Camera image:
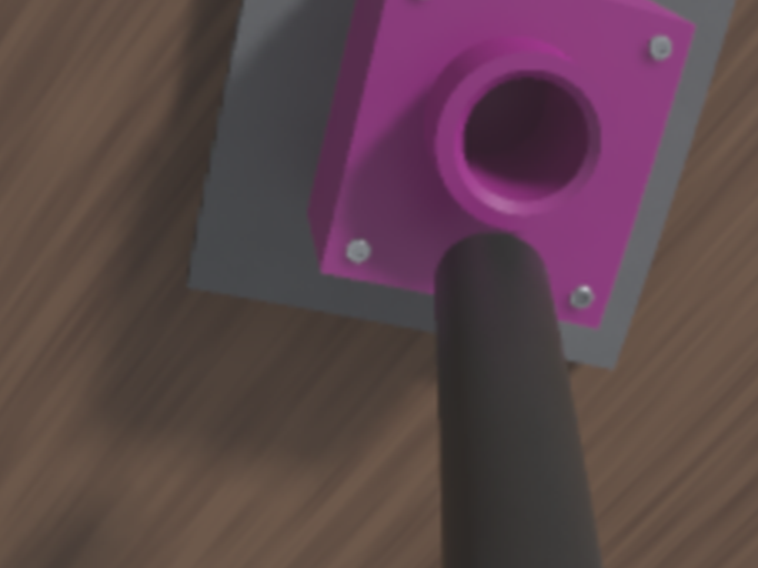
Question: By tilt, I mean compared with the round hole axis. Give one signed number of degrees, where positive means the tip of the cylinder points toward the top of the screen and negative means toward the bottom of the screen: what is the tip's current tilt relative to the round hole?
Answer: 6
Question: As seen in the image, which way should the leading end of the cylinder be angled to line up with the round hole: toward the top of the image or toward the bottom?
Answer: bottom
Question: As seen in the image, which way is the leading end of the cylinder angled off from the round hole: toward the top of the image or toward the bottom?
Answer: top
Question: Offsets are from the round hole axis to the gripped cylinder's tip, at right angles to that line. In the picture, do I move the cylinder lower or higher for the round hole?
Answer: Move it higher in the picture.
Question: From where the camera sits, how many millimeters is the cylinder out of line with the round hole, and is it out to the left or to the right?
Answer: 6.1 mm, to the left
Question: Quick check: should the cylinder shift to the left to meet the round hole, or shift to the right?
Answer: It should shift to the right.
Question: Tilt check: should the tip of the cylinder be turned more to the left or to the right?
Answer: left
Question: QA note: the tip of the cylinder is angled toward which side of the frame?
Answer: Right
